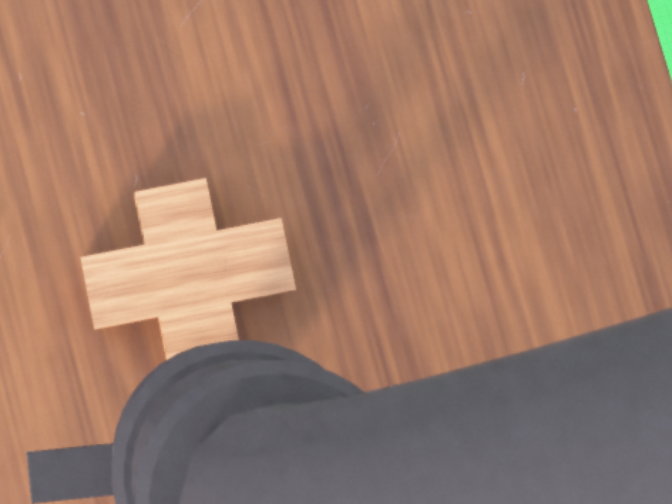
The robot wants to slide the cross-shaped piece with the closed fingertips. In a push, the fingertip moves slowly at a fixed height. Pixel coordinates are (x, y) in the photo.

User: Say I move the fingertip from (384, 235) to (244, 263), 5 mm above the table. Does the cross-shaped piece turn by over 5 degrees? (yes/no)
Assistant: no
